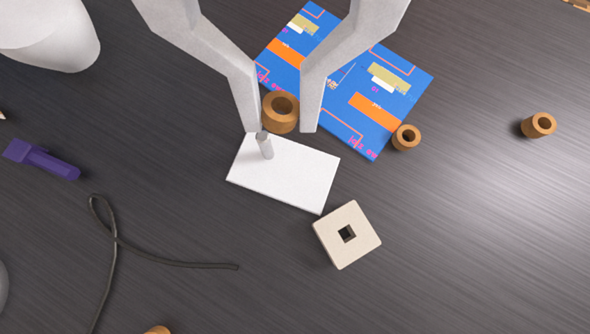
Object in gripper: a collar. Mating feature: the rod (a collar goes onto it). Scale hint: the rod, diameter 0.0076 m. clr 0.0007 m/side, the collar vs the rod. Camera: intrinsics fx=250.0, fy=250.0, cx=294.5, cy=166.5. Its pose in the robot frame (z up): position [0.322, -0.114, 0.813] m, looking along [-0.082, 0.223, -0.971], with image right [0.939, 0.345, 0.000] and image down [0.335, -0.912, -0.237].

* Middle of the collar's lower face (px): x=278, y=118
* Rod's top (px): x=262, y=136
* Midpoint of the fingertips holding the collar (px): x=280, y=124
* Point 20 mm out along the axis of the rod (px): x=256, y=119
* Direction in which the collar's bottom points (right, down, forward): [-0.22, 0.41, 0.89]
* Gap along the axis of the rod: 23.0 mm
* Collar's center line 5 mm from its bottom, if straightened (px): x=277, y=113
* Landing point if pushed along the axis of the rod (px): x=281, y=137
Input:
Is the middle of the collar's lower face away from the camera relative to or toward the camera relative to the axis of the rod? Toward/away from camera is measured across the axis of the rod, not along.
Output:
Toward
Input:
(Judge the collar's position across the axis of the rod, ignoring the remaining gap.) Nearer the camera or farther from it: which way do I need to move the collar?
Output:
Farther from it.
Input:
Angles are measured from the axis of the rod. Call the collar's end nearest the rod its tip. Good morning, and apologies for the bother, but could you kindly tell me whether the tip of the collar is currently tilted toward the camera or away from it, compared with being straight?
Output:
Toward
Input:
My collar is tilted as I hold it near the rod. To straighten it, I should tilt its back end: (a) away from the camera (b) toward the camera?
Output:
b
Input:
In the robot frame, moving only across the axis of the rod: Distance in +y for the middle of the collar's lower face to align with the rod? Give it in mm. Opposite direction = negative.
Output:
-2.6
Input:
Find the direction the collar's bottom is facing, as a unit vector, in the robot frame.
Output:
[-0.14, -0.25, -0.96]
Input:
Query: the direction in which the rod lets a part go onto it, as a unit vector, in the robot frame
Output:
[0.00, 0.00, -1.00]
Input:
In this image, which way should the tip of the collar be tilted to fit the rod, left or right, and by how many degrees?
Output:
Right, 15 degrees
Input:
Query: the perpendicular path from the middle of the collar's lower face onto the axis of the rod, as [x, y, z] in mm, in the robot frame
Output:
[-9.6, -2.6, 0.0]
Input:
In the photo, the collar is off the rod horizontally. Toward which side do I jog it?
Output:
The left side
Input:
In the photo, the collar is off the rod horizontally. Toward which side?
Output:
The right side
